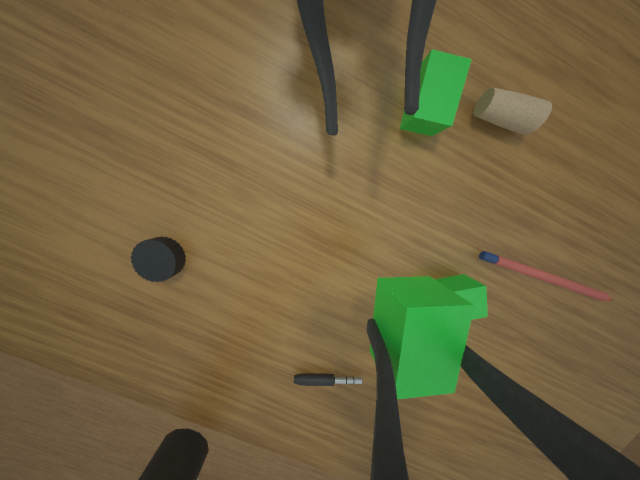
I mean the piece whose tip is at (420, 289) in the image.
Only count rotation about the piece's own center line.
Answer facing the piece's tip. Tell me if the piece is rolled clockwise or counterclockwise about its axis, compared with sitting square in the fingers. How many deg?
counterclockwise, 8°
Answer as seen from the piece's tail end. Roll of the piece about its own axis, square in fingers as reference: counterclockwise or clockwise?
clockwise
